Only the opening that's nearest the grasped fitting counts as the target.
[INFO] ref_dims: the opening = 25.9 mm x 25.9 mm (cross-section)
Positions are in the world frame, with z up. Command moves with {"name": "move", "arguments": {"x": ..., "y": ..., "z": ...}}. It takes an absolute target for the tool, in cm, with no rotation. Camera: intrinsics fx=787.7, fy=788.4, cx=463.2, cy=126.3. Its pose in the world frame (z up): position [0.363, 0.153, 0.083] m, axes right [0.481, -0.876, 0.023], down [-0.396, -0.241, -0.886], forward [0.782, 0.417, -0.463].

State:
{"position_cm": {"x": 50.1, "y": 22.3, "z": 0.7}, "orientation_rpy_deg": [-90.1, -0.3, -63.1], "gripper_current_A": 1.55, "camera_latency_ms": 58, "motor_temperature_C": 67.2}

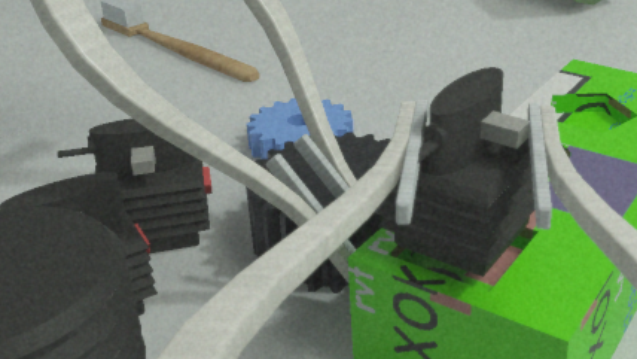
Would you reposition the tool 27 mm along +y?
{"name": "move", "arguments": {"x": 50.1, "y": 25.0, "z": 0.7}}
